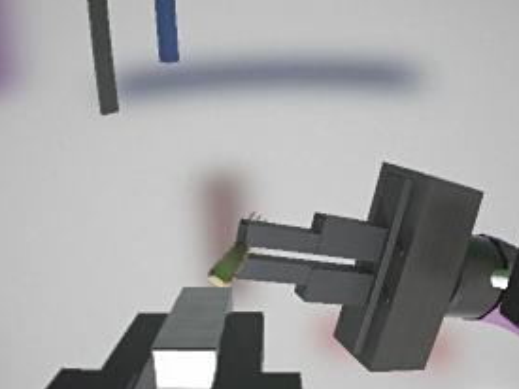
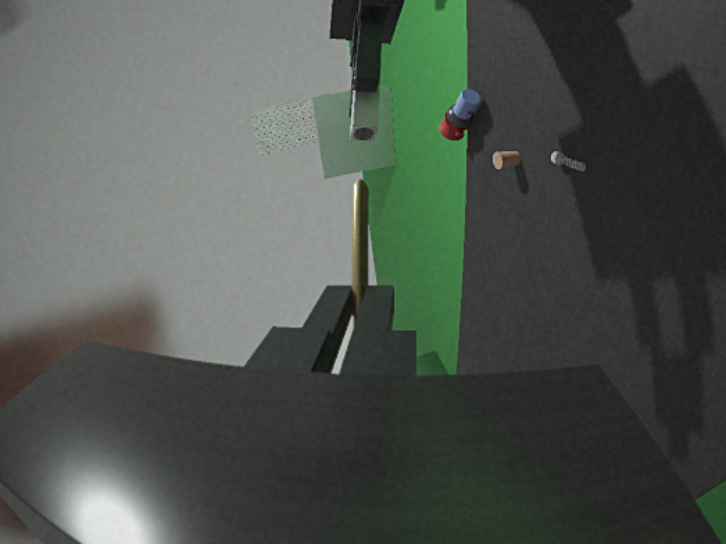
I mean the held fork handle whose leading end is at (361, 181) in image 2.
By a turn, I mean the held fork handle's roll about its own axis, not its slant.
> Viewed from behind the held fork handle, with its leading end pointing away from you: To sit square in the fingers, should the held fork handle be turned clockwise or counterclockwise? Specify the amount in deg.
clockwise, 19 degrees
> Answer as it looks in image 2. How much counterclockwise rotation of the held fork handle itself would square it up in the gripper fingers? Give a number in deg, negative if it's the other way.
-19
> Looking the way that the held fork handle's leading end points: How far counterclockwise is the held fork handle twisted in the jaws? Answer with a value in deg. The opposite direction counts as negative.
+19
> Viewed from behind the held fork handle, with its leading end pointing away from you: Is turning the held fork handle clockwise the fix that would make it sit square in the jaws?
yes
